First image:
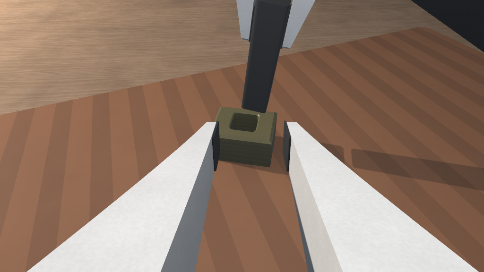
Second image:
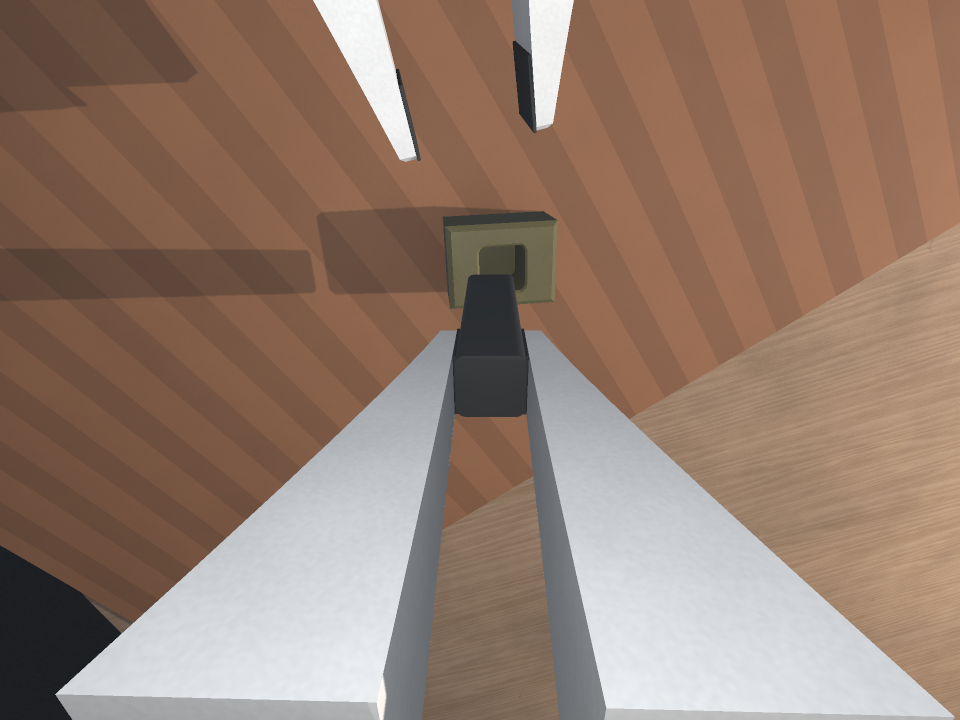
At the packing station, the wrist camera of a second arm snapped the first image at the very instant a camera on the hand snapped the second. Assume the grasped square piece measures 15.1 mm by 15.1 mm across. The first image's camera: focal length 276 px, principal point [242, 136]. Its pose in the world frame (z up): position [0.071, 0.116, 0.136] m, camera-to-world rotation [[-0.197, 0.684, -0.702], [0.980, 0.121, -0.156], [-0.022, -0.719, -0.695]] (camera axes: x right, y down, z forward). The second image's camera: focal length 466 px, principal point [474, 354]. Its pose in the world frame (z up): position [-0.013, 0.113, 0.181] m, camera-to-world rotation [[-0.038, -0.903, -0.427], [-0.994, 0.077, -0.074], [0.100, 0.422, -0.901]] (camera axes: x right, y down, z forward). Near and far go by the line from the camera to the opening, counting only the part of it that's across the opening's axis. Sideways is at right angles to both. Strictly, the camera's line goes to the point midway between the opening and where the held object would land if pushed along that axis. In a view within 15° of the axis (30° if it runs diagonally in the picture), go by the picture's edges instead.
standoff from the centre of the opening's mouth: 10.0 mm
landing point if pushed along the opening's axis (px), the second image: [486, 287]
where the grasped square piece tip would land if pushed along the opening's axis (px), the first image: [255, 115]
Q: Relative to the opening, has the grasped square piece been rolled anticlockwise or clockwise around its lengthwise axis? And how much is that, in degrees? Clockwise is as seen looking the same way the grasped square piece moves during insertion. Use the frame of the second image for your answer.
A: clockwise, 1°
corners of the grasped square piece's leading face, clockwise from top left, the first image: [246, 93], [269, 98], [265, 113], [240, 108]
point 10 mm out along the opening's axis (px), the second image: [507, 277]
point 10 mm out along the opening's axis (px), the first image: [244, 108]
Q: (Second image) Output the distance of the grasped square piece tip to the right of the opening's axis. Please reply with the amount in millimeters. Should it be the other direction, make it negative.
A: -7.7
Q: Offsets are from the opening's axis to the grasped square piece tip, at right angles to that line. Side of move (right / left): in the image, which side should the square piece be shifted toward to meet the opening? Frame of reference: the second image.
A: Right
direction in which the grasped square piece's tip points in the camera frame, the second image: [0.03, -0.43, 0.90]
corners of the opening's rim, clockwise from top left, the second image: [478, 247], [525, 245], [525, 290], [480, 293]
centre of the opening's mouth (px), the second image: [502, 269]
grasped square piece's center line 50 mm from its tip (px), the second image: [490, 363]
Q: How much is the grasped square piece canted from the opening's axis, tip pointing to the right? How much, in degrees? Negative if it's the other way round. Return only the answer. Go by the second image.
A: +7
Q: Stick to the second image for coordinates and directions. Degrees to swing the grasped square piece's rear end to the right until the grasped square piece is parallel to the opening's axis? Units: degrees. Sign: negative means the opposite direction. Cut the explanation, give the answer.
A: +7
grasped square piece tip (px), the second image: [490, 296]
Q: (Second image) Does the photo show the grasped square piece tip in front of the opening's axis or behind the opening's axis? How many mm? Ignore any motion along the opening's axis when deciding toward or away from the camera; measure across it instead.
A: behind, 3.3 mm
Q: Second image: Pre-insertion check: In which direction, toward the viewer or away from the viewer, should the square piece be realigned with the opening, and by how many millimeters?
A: Toward the viewer, 3.3 mm
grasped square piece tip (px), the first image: [255, 103]
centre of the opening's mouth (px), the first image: [244, 121]
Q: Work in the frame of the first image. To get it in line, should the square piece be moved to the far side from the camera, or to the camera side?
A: To the camera side, 5.1 mm.
